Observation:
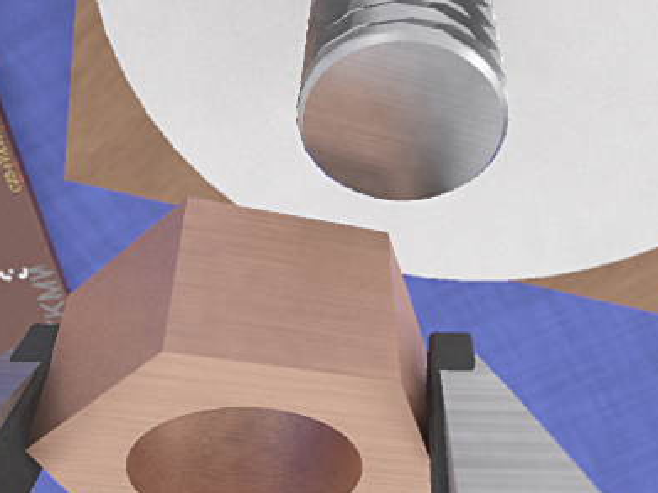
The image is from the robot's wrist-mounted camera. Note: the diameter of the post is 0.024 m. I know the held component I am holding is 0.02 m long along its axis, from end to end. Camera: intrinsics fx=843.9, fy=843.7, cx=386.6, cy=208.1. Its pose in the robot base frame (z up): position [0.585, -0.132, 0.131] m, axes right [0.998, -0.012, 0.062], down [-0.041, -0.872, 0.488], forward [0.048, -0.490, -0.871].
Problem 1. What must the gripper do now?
Tilt the held component's rear end 4.1° to the left, pivoting on its leading end. Shift the held component 14.7 mm to the right and 27.2 mm toward the viewer. Then push it straight on.

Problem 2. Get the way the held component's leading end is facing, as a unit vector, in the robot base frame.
[0.00, 0.25, -0.97]

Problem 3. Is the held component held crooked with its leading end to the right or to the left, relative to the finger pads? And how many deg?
Left, 4.1°

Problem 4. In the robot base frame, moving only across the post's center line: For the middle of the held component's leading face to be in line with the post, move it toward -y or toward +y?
+y

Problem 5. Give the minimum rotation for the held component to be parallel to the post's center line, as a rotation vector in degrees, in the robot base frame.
[-1, -4, -1]
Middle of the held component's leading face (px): (256, 321)
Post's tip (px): (402, 127)
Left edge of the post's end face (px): (302, 117)
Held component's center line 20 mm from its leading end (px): (246, 468)
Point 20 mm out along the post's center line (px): (402, 261)
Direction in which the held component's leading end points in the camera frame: [-0.06, -0.69, 0.72]
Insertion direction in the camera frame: [0.01, -0.68, 0.73]
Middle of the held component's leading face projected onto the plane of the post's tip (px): (262, 282)
